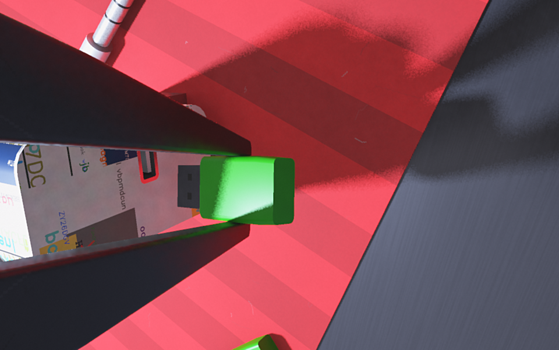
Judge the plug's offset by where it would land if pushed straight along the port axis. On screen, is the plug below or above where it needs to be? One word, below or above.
below
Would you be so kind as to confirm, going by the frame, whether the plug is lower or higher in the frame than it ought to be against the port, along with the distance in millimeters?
Lower, 6.6 mm
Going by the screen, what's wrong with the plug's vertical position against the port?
It's low
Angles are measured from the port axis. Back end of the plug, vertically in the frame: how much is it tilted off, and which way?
4°, up
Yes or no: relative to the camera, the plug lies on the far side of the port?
Yes
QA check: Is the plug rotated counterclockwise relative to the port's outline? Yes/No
No
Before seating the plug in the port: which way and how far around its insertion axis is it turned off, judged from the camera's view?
clockwise 14°
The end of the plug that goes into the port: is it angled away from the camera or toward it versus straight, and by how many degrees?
Away from the camera, 10°
